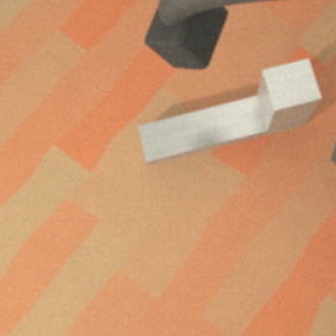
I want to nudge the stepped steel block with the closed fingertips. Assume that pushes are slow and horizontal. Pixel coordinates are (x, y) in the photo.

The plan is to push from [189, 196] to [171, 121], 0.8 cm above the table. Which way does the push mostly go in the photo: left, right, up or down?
up

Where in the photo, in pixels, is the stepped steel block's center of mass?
[250, 113]

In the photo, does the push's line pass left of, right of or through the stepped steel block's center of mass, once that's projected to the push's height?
Left of it

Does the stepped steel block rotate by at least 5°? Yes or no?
Yes
